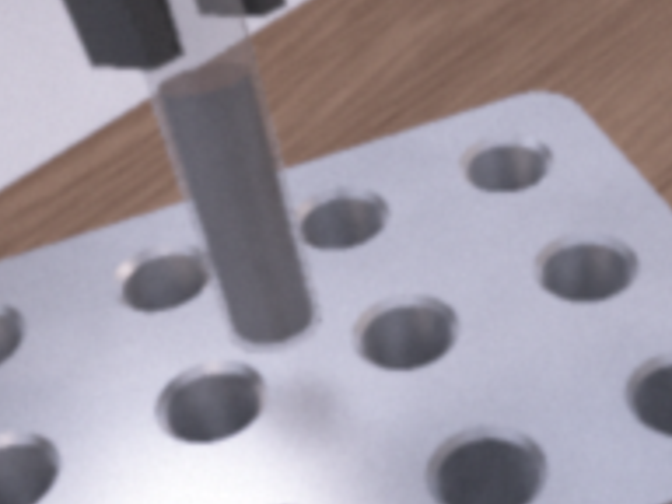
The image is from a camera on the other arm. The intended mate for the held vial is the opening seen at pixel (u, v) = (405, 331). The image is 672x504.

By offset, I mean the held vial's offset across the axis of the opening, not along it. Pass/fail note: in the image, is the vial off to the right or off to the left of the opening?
Off to the left

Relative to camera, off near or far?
Near

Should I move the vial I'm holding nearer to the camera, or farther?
I should move it farther.

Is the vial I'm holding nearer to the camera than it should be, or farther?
It's nearer than it should be.

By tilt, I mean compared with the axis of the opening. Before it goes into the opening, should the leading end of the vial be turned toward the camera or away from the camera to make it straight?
away

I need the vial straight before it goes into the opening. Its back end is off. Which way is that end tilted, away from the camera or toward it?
Away from the camera.

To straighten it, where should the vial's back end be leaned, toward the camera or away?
It should be leaned toward the camera.
